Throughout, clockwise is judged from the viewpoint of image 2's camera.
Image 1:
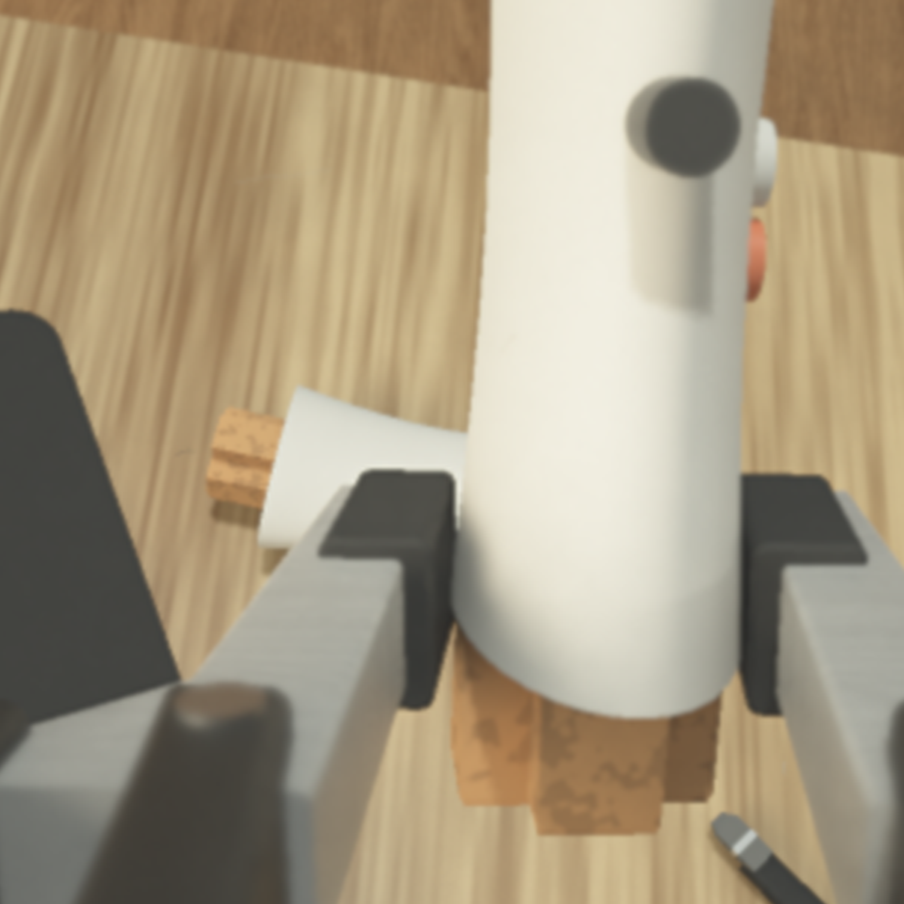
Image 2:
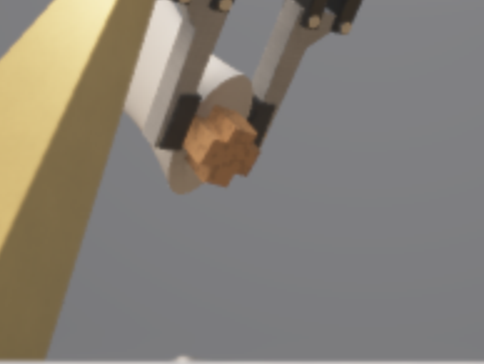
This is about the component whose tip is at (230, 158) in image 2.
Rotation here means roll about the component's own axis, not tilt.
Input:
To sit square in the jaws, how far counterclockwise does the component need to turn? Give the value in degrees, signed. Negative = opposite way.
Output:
9
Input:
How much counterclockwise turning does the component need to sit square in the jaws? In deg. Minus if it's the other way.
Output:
9
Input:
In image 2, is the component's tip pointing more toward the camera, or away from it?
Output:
toward
